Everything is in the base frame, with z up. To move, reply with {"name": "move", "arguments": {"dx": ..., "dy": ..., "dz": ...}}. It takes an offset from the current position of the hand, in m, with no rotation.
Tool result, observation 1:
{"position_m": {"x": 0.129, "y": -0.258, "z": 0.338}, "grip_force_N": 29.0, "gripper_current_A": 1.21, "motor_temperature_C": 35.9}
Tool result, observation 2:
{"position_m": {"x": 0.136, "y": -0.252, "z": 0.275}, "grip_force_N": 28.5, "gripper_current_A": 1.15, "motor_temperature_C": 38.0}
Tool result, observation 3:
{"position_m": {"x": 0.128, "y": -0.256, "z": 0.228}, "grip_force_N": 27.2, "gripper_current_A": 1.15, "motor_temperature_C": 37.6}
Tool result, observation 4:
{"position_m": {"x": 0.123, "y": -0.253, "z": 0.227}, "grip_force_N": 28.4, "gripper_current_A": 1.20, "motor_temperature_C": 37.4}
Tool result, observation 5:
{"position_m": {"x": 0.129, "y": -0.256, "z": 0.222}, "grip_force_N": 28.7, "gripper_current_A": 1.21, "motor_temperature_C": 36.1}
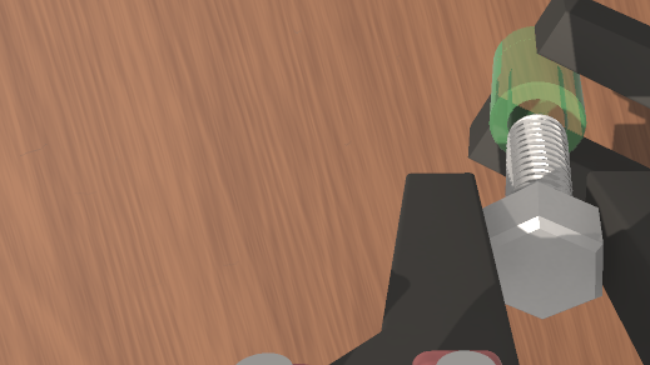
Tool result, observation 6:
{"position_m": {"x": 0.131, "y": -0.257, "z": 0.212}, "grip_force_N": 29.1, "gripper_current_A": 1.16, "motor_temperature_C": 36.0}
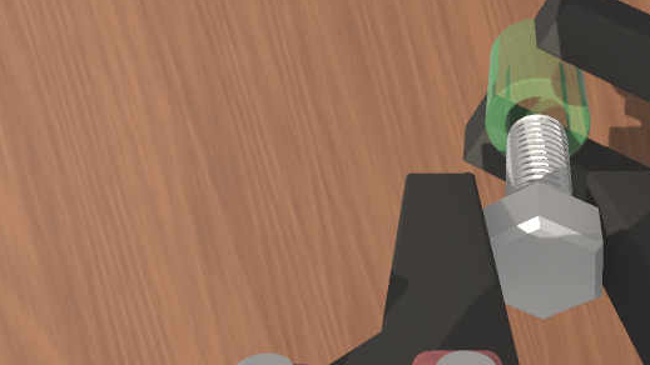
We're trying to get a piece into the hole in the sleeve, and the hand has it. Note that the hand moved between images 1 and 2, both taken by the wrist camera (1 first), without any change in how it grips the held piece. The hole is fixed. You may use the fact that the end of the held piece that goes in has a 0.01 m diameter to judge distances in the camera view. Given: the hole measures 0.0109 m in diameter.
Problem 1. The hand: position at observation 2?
{"x": 0.136, "y": -0.252, "z": 0.275}

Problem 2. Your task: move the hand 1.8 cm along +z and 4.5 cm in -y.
{"name": "move", "arguments": {"dx": 0.000, "dy": -0.045, "dz": 0.018}}
